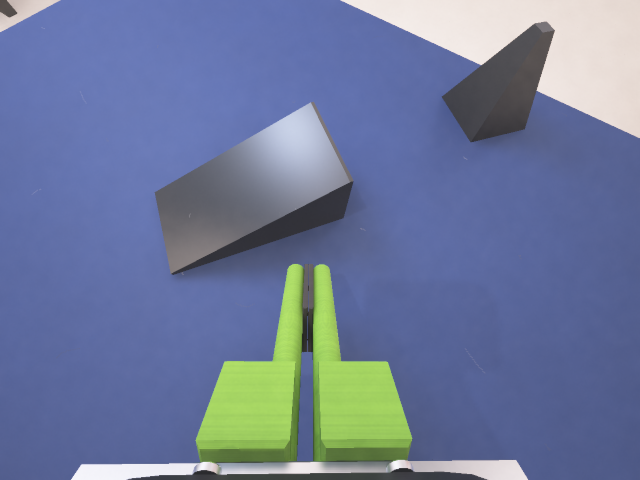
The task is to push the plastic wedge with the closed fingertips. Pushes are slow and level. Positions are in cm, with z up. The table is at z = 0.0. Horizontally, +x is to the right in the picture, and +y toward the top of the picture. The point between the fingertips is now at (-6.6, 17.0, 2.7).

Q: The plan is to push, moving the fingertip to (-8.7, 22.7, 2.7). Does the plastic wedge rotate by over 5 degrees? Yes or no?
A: No
